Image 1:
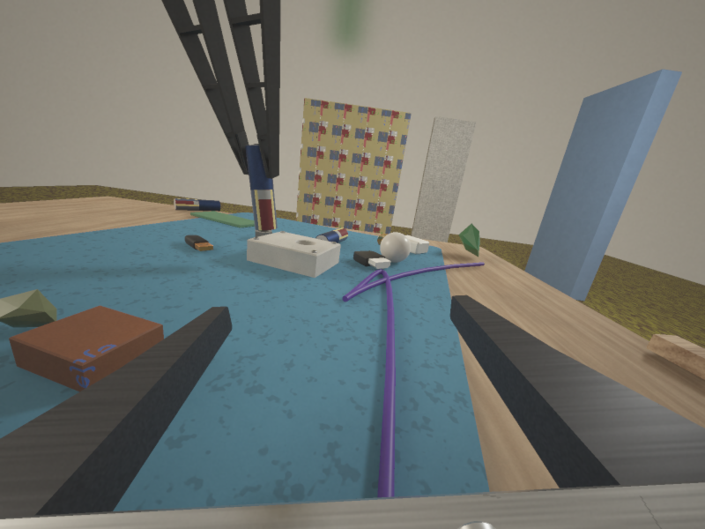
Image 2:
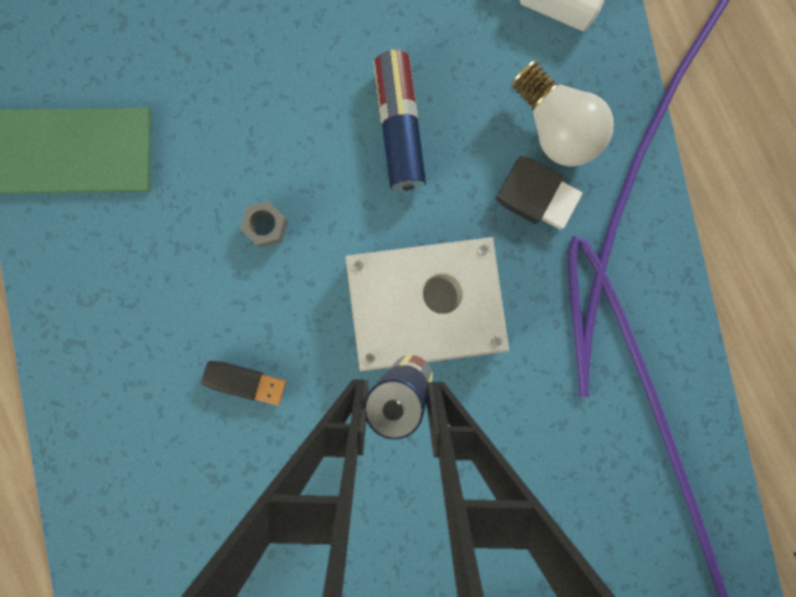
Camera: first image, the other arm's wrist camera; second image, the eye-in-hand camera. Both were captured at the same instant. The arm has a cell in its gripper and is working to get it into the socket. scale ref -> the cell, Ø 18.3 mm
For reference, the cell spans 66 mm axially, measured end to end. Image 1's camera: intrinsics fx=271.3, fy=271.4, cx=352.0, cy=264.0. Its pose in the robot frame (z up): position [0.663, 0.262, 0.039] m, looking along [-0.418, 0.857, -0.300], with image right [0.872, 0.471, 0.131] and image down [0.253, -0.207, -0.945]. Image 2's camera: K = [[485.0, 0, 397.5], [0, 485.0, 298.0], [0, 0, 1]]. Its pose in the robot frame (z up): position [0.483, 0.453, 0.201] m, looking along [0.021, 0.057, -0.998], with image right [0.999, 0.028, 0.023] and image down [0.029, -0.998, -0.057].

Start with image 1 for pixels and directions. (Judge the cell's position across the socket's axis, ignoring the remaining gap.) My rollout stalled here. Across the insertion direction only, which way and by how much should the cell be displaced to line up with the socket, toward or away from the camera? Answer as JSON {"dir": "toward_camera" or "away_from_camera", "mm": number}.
{"dir": "away_from_camera", "mm": 18.5}

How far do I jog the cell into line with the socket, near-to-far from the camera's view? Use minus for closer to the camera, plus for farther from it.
+18.5 mm

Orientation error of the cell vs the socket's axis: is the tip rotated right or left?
Right

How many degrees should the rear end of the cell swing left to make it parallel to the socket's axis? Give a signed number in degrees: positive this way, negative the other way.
-8

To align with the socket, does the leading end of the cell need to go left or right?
Right

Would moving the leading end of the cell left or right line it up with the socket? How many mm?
Right, 35.0 mm

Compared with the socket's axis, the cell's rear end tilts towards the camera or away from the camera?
Away

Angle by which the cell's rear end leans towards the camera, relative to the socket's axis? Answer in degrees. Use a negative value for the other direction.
-2
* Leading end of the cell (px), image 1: [266, 228]
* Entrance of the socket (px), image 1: [305, 242]
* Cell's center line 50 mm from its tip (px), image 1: [259, 166]
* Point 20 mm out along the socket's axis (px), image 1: [307, 221]
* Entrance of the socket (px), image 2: [442, 294]
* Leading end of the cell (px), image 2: [411, 375]
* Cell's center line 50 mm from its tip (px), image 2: [398, 399]
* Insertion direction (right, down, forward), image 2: [-0.02, 0.06, 1.00]
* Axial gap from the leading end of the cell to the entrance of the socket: 13.8 mm
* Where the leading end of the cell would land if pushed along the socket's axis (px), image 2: [409, 372]
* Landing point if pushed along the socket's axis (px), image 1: [265, 244]
